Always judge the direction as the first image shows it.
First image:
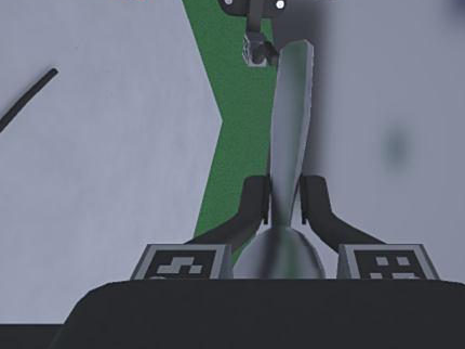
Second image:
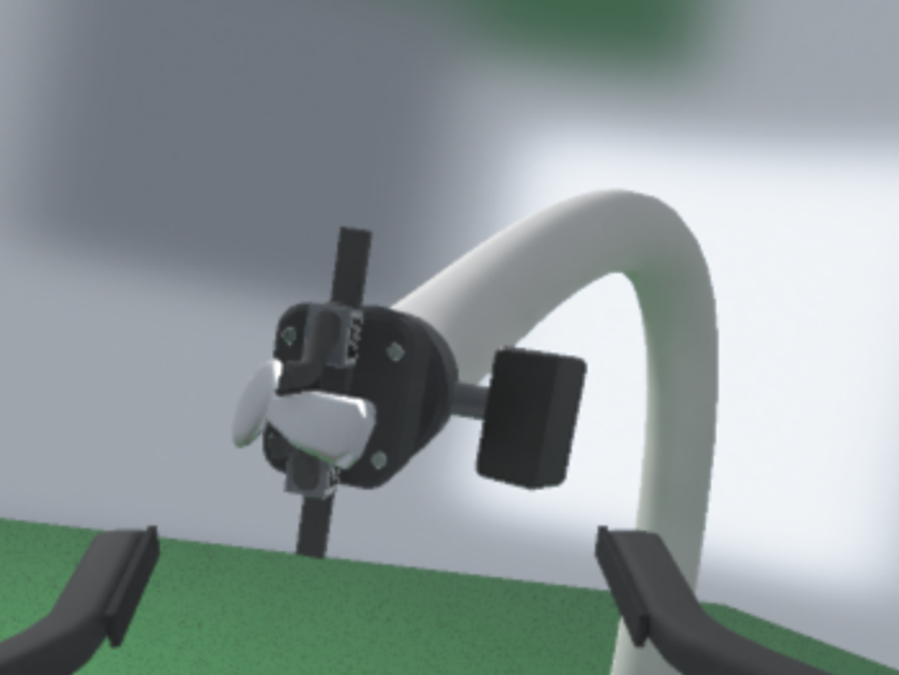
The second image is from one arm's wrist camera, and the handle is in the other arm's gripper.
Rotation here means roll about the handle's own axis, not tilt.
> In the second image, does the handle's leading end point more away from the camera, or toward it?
toward
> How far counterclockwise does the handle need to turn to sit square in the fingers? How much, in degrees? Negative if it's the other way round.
-17
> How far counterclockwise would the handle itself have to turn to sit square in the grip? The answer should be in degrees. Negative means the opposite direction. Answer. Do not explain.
-17
